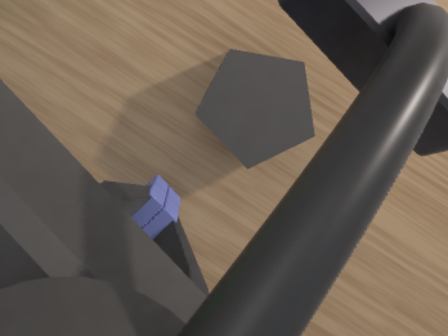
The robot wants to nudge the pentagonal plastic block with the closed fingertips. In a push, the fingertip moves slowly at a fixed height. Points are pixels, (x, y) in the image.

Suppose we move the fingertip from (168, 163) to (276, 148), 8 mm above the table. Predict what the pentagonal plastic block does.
It slides, and turns counterclockwise by about 35° (seen from above).
